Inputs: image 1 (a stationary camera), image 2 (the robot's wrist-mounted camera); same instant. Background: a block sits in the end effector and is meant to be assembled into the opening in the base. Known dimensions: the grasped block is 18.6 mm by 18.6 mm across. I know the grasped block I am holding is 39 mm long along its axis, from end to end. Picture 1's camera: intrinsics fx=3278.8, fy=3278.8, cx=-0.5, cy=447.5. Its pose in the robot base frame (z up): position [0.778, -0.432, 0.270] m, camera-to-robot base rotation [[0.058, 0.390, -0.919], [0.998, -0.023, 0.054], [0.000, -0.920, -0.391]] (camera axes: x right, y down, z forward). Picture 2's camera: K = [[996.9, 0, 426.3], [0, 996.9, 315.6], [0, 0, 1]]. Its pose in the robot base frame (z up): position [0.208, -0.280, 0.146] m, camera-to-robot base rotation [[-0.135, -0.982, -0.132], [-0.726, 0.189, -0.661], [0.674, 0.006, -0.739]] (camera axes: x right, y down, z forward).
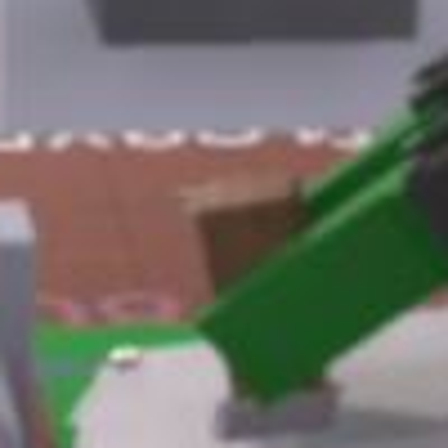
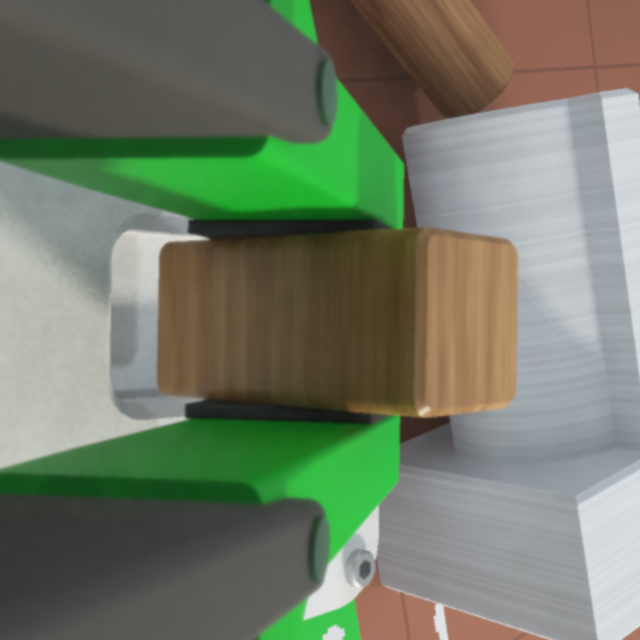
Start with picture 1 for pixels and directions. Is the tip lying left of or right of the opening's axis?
Right

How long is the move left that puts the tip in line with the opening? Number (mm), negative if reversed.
1.7

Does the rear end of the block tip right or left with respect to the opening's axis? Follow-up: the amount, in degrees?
0°

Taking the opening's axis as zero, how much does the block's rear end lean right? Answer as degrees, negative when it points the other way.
0

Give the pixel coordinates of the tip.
[282, 380]

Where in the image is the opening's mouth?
[278, 411]

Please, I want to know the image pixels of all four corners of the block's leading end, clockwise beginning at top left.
[242, 370], [328, 358], [323, 391], [235, 403]

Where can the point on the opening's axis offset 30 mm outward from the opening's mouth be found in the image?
[252, 267]

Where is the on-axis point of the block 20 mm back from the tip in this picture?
[264, 284]

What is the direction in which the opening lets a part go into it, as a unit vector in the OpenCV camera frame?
[0.20, 0.91, 0.36]

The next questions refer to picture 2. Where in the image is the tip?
[212, 319]

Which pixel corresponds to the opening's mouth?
[190, 317]

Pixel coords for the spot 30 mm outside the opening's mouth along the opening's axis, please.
[367, 320]

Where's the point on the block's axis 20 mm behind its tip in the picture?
[332, 321]

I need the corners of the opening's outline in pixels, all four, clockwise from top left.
[122, 226], [253, 240], [250, 397], [118, 406]

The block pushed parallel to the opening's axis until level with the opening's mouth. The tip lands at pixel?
[180, 318]

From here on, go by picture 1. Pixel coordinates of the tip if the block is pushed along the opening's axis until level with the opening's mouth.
[287, 410]
